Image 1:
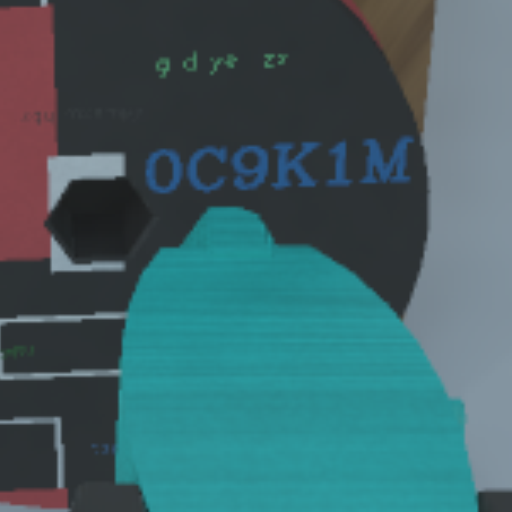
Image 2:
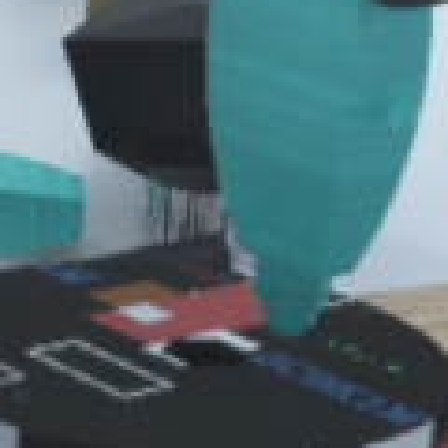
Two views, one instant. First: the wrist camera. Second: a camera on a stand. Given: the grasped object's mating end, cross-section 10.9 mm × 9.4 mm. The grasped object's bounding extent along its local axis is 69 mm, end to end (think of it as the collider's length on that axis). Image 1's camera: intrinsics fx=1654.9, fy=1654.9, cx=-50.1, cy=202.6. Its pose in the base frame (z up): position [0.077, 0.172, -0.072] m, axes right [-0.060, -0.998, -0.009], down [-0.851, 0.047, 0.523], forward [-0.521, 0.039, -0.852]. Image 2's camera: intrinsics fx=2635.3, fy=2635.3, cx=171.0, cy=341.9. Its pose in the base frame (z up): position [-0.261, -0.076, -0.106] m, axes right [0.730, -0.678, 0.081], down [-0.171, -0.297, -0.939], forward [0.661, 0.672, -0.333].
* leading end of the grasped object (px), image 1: [221, 225]
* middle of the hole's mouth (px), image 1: [101, 221]
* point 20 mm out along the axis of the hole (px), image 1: [115, 327]
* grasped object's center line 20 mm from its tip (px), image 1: [248, 337]
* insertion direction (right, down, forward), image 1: [0.01, -0.52, 0.85]
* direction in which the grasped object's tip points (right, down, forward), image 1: [0.01, -0.52, 0.85]
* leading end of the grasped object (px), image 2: [288, 329]
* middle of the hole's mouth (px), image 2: [204, 352]
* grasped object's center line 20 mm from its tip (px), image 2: [302, 185]
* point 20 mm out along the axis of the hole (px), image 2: [217, 211]
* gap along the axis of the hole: 7 mm
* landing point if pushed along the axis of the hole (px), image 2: [283, 375]
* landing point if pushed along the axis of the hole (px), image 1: [213, 193]
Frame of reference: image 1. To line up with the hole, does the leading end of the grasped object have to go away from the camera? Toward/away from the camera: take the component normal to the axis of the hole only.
yes
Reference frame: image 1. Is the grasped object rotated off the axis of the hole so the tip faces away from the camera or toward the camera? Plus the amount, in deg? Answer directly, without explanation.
0.0°
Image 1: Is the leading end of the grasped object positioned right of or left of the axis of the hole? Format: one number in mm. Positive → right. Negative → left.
13
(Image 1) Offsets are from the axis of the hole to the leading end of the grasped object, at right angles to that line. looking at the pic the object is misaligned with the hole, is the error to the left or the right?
to the right
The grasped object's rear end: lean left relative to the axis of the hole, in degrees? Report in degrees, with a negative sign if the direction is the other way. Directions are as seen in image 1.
0.0
